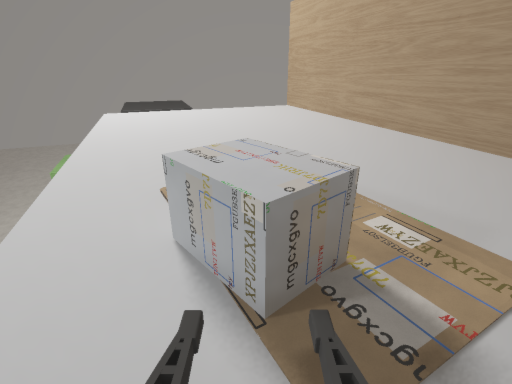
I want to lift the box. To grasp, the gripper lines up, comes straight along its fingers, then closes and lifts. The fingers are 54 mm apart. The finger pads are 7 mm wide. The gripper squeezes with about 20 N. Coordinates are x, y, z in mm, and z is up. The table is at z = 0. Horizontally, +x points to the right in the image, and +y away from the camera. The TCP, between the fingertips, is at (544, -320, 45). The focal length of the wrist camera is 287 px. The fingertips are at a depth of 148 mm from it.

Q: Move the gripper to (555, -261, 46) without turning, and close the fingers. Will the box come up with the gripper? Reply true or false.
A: false
